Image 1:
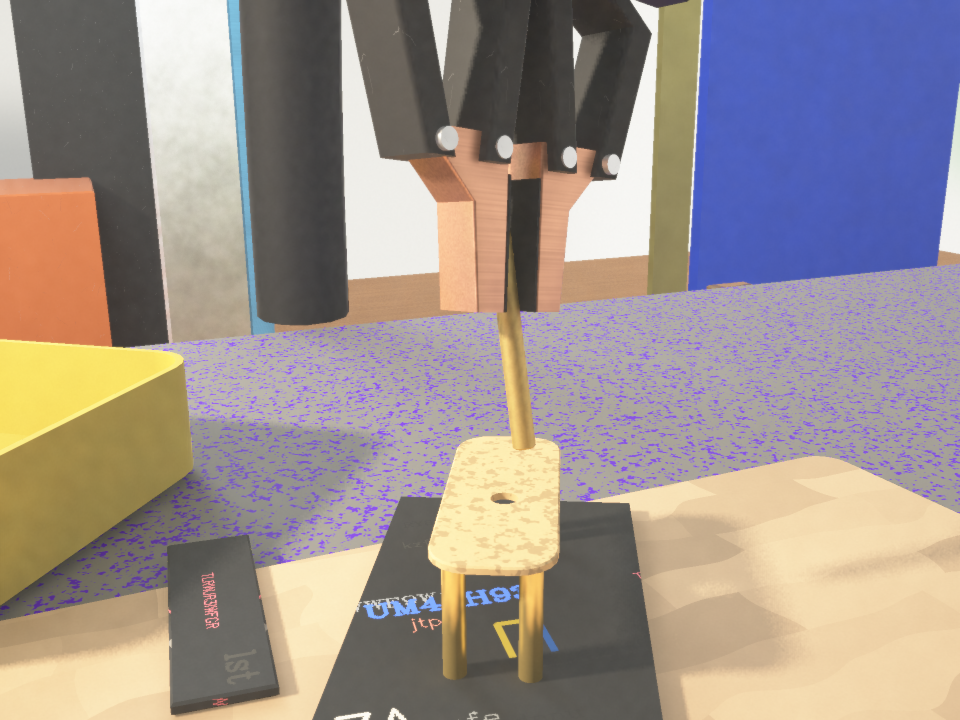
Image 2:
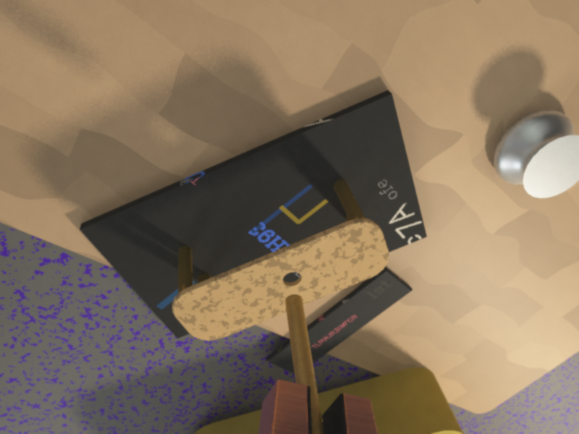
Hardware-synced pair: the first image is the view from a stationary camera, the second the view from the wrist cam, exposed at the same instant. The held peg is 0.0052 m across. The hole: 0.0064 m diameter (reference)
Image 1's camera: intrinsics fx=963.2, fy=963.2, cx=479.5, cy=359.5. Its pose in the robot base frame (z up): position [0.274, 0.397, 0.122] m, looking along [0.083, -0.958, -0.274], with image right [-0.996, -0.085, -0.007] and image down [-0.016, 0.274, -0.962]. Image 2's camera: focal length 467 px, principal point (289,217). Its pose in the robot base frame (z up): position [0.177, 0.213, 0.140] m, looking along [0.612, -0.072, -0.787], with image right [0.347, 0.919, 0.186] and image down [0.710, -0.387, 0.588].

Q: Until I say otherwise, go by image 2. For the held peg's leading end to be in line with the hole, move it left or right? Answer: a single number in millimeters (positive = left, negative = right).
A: -1.2
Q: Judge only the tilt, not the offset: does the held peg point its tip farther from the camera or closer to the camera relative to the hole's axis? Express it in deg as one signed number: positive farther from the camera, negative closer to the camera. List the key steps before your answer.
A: If it were straight, the held peg would be seen about 48° from end-on
It's seen about 56° from end-on
Its back end leans 56 - 48 = 8° farther from the camera, so its tip points closer to the camera
So: -8
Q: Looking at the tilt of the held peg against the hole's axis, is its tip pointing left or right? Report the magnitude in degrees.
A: Right, 6 degrees
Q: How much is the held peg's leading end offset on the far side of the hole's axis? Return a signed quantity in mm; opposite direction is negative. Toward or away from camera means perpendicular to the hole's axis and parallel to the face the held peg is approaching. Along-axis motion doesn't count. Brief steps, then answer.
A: Image 2: tip at (293,298), hole at (292,279)
Image 1: tip at (524,447), hole at (504,498)
Let g be the gap along the axis, d the offset away from image 2's camera, and s the offset to the right in image 2
s ≈ -1.2 mm
In image 2 it looks 5.7 mm out along the axis: 0.71 g + 0.7 d = 5.7
In image 1 it looks 4.5 mm across the axis (right is positive): -0.97 d - 0.23 s = 4.5
Solving: g = 12.3 mm, d = -4.4 mm
So: -4.4
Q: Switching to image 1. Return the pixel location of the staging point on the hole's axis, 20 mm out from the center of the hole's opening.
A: (504,415)
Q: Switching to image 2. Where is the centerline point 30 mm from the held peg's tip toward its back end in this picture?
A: (307,395)
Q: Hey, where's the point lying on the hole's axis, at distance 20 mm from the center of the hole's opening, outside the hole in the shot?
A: (305,326)
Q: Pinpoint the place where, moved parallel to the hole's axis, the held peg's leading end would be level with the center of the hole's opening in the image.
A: (286,270)
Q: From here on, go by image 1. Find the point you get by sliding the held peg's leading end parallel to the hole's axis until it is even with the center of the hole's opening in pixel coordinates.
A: (524,498)
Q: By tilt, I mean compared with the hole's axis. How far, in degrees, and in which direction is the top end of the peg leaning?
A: 7° to the left
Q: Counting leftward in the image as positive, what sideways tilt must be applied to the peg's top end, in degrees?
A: -7°
